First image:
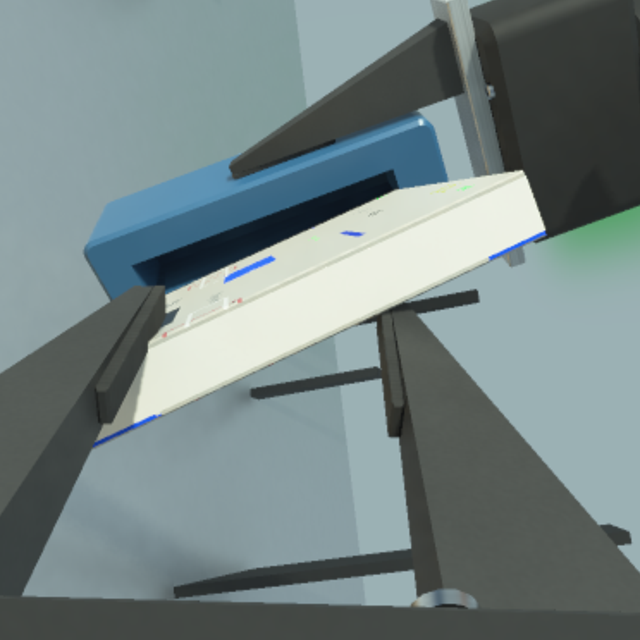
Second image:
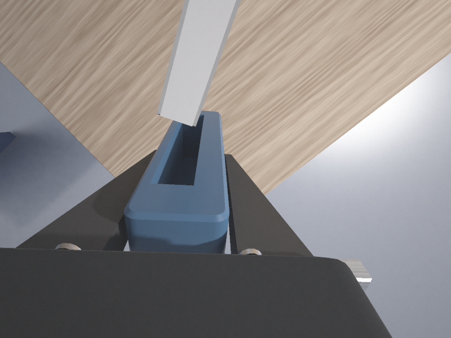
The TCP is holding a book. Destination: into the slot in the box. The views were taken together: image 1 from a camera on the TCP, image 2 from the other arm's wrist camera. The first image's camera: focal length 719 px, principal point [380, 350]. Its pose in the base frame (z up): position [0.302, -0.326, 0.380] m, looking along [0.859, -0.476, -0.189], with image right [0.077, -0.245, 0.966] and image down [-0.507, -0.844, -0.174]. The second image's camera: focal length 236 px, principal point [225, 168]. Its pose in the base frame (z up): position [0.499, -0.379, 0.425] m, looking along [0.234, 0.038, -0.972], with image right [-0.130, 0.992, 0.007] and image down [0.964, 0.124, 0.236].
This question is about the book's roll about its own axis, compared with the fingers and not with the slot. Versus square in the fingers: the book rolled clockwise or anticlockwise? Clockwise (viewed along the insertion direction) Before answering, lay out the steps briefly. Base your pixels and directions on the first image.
Across its leading end, its midline runs from [132, 332] to [404, 208]
Square in the fingers, that would run from [114, 260] to [414, 277]
So it's rolled about 28° anticlockwise
=> anticlockwise
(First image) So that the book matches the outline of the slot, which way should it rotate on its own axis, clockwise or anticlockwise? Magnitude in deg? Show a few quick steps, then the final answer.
Across its leading end, its midline runs from [132, 332] to [404, 208]
Matched to the slot, that would run from [129, 327] to [406, 214]
So it's rolled about 2° anticlockwise
=> 2° clockwise
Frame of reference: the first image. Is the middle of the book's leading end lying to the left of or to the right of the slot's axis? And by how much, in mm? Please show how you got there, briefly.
Leading end at [271, 269], slot at [270, 237]
Gap along the axis ≈ 26.7 mm
Pushed straight in, it lands at [267, 236]
Its miss has a component of 2.7 px to the left
Scale that way ≈ 3.18 px/mm
Offset = 2.7 / 3.18 = 0.8 mm
=> 0.8 mm left
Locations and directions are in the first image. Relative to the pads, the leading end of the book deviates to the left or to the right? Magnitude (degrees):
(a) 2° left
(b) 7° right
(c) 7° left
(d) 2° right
c
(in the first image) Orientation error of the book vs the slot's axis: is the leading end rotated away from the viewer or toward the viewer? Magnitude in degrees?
19° away
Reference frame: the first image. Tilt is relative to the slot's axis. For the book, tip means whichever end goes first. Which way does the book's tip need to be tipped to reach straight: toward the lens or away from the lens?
Toward the lens, by 19°.
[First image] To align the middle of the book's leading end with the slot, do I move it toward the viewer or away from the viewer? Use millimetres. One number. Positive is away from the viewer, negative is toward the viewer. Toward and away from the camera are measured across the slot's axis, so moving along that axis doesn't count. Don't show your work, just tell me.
0.3
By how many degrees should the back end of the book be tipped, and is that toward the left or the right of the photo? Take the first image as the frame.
3°, toward the left.
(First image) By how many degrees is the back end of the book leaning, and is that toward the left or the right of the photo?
3°, toward the right.
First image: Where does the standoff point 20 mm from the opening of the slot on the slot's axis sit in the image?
[273, 261]
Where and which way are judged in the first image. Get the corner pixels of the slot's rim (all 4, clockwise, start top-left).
[131, 265], [393, 168], [405, 209], [152, 303]
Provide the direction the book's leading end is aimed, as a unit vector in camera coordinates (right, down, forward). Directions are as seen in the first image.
[-0.20, -0.18, 0.96]
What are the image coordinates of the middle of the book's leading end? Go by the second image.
[188, 79]
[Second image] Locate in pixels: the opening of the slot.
[186, 137]
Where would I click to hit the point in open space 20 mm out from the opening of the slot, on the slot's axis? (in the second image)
[186, 95]
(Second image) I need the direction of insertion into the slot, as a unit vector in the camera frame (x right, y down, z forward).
[-0.08, 0.88, 0.46]
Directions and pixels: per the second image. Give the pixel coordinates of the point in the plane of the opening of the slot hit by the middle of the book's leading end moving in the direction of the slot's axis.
[187, 137]
